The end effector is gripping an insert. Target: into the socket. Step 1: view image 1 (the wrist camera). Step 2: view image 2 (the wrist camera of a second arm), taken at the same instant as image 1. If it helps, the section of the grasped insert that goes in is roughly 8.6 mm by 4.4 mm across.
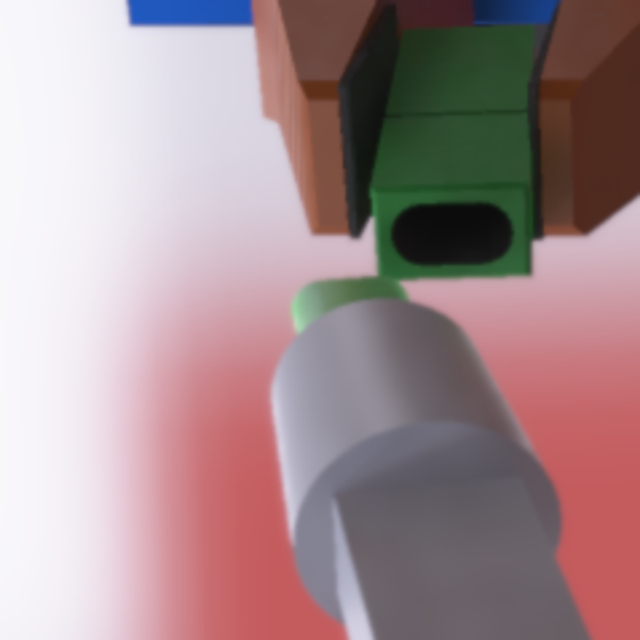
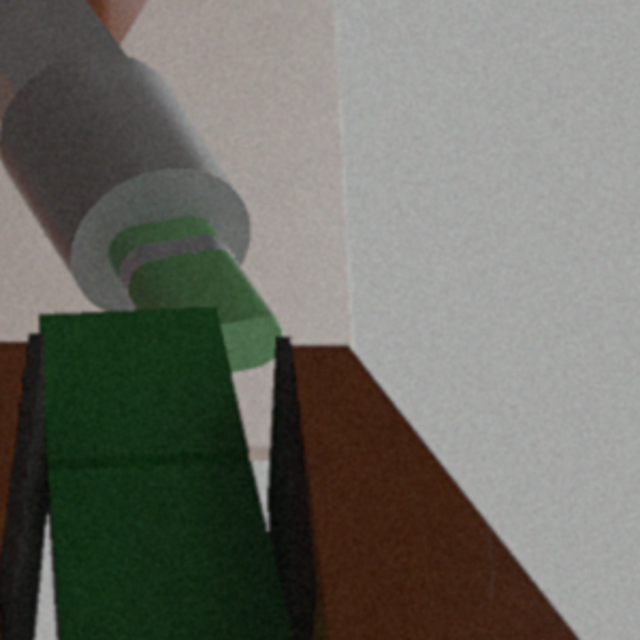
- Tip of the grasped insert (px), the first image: [349, 304]
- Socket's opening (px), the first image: [452, 234]
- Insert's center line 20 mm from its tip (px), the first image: [389, 420]
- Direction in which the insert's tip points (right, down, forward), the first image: [-0.18, -0.53, 0.83]
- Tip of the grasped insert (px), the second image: [227, 348]
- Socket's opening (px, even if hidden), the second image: [127, 354]
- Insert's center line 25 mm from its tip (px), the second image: [126, 190]
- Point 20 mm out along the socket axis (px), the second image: [106, 210]
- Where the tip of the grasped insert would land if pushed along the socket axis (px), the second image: [236, 389]
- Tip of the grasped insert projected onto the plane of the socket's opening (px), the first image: [355, 278]

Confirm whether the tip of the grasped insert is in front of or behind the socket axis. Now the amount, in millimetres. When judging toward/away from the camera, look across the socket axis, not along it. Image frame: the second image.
4 mm behind

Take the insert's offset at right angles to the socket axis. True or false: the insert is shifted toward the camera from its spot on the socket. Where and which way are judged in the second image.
False

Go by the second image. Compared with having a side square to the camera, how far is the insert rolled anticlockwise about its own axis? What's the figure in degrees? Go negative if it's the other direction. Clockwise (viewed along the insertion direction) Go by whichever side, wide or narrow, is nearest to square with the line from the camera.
27

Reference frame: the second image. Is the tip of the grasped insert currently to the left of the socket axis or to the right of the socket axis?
Right

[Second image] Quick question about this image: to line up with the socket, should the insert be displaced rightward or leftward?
It should be displaced leftward.

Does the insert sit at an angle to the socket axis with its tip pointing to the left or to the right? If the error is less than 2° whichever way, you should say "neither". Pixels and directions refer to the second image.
Right

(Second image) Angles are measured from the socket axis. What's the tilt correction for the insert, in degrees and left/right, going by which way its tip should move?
12° left

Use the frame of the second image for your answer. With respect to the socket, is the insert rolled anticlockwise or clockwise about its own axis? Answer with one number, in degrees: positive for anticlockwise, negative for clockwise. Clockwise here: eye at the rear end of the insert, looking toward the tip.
-2
